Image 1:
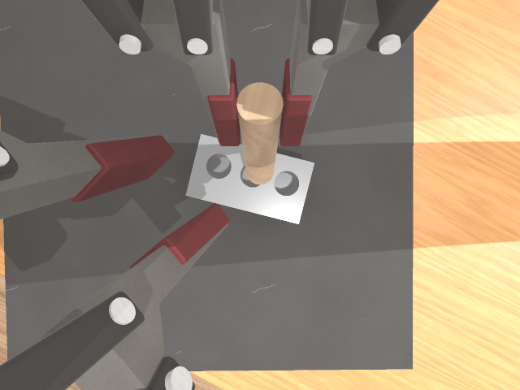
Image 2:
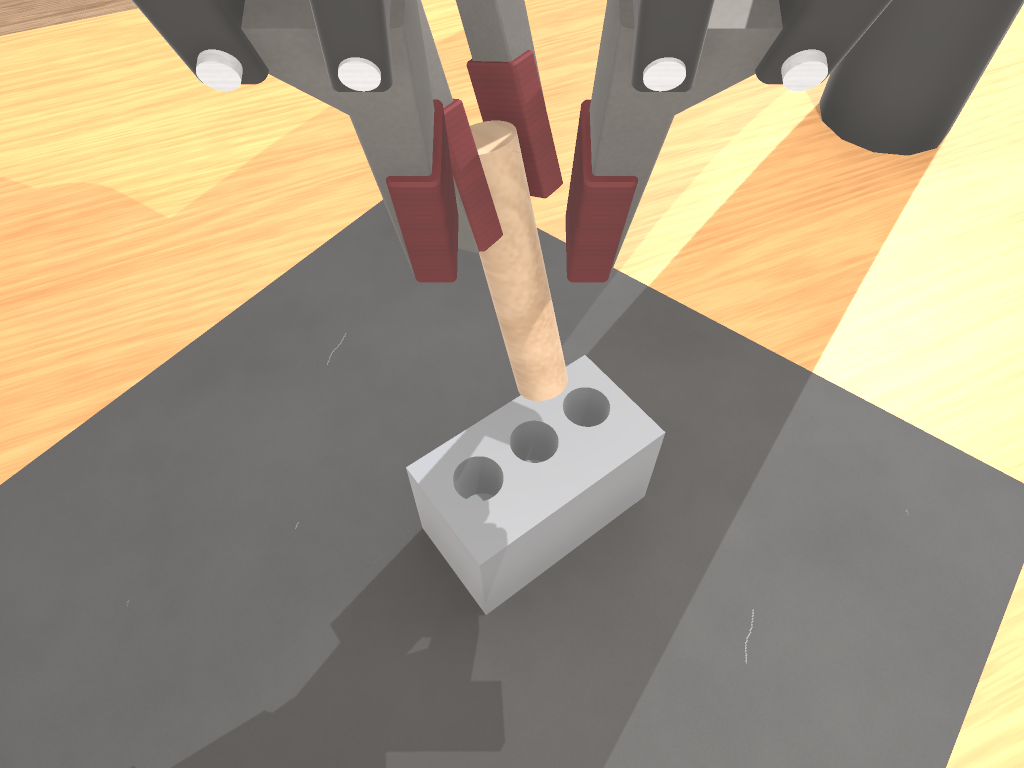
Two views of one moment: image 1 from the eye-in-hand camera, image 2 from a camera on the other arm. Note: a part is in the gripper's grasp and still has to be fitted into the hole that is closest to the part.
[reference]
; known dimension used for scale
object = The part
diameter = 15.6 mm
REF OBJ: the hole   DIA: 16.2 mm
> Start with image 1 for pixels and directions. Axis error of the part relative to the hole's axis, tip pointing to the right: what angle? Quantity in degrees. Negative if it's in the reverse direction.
0
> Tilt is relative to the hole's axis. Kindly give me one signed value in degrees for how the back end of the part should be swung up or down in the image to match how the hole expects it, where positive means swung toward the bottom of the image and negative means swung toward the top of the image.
+14°
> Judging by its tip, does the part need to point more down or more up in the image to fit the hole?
up
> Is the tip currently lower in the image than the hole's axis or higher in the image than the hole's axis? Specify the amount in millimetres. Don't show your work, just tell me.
Higher, 1.1 mm
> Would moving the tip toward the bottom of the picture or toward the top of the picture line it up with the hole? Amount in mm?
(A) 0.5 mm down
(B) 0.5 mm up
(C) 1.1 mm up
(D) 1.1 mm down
D
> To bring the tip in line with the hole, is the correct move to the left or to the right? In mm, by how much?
Left, 4.7 mm
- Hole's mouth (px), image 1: [252, 174]
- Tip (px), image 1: [260, 171]
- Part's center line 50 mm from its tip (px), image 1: [260, 137]
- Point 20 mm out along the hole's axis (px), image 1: [252, 173]
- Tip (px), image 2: [542, 382]
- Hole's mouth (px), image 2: [534, 441]
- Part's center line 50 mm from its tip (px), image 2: [508, 245]
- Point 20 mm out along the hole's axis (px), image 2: [535, 408]
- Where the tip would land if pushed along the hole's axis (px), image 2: [540, 430]
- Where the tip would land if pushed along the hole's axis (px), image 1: [260, 173]
